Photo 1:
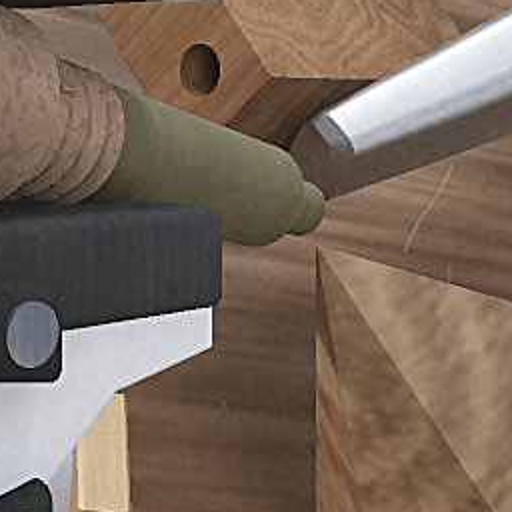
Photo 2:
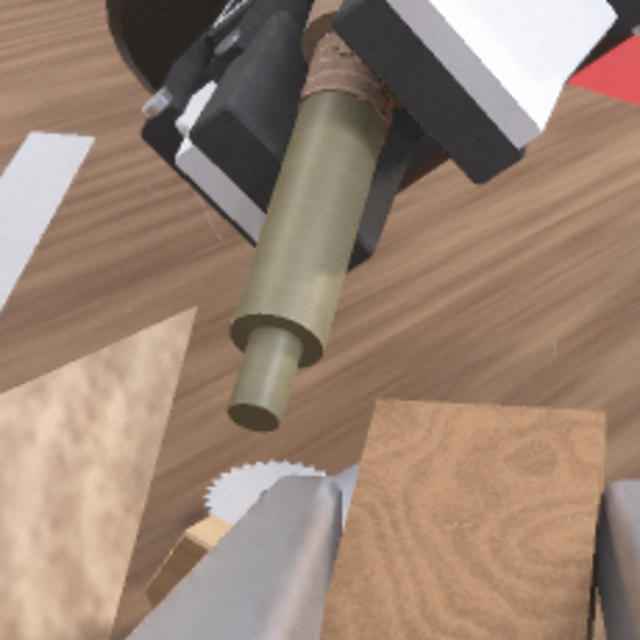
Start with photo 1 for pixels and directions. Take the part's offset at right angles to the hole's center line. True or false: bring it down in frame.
False

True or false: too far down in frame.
True

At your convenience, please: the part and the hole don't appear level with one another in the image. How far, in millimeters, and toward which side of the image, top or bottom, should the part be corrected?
Toward the top, 16.1 mm

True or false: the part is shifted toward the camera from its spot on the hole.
True

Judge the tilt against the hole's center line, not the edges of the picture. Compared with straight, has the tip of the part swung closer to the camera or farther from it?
farther

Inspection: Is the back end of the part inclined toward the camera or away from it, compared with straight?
The back end is inclined 10° toward the camera.

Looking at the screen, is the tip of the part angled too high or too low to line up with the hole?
Too low

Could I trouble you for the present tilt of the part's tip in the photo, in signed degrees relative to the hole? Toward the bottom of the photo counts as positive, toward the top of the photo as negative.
+12°

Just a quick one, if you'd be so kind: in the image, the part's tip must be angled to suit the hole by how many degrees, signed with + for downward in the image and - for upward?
-12°
